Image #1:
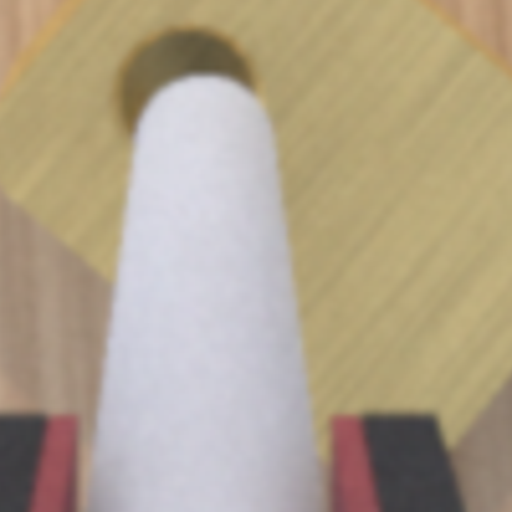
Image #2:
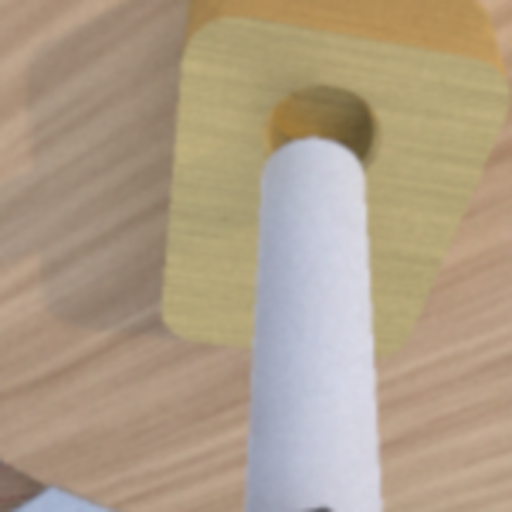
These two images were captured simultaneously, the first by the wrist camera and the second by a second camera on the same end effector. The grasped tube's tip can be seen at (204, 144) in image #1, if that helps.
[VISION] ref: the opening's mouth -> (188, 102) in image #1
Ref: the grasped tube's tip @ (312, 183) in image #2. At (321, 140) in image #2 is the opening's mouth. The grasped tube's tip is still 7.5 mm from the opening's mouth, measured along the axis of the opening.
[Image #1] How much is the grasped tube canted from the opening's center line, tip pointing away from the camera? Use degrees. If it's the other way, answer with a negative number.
-1
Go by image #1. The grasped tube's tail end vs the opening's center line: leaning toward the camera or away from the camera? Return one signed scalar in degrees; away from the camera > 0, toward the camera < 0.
1
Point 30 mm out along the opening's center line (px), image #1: (192, 188)
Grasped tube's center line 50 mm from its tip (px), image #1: (204, 348)
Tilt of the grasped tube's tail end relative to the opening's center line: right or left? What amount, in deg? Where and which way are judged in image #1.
Left, 2 deg
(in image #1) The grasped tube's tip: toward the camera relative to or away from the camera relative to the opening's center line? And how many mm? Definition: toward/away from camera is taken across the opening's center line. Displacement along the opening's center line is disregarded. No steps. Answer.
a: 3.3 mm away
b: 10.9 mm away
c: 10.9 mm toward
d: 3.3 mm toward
a
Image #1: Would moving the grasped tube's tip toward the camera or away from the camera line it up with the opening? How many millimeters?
Toward, 3.3 mm
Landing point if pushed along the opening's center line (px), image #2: (311, 155)
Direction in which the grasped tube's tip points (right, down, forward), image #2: [0.00, -0.82, 0.57]
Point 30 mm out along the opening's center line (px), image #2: (328, 258)
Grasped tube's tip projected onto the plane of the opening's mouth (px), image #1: (203, 125)
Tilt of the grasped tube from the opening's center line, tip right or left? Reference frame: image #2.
Right
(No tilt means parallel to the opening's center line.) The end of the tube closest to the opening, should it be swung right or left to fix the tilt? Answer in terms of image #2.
It should be swung left.
